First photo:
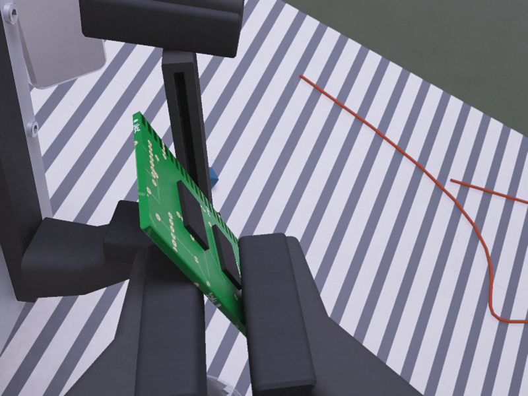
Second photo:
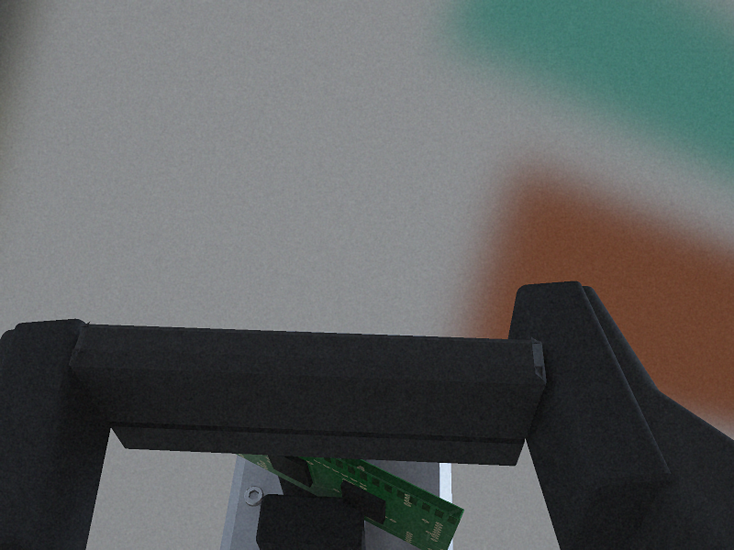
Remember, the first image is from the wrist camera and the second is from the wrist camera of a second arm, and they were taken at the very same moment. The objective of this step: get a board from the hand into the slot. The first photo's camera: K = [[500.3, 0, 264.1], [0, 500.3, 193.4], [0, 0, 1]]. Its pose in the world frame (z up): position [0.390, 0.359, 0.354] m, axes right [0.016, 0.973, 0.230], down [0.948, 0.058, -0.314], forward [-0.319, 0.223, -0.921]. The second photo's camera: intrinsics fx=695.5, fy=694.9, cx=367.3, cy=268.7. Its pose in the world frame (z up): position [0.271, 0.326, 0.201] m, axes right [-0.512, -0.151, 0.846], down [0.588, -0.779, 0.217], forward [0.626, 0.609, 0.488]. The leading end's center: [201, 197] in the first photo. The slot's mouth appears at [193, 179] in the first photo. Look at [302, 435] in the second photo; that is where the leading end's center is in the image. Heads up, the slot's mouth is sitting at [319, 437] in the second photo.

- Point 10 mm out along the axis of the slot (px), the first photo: [193, 209]
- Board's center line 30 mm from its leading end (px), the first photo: [225, 304]
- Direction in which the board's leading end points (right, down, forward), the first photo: [-0.23, -0.63, 0.74]
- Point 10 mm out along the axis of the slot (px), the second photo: [324, 466]
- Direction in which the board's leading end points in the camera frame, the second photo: [-0.01, -0.53, -0.85]
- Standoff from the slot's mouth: 2.9 mm
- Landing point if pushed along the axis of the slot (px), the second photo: [300, 426]
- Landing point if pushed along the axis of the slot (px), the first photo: [201, 189]
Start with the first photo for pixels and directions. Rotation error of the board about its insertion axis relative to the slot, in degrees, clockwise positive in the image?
-23
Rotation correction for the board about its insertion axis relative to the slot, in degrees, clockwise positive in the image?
+23
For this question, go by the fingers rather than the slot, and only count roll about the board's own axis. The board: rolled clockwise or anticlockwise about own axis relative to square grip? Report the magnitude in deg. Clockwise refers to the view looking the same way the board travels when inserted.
Anticlockwise, 23 degrees
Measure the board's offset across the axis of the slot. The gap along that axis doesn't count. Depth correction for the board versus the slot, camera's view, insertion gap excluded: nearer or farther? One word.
nearer
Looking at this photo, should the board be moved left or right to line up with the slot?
It should be moved left.
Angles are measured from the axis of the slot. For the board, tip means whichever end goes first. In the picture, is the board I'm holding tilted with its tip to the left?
Yes
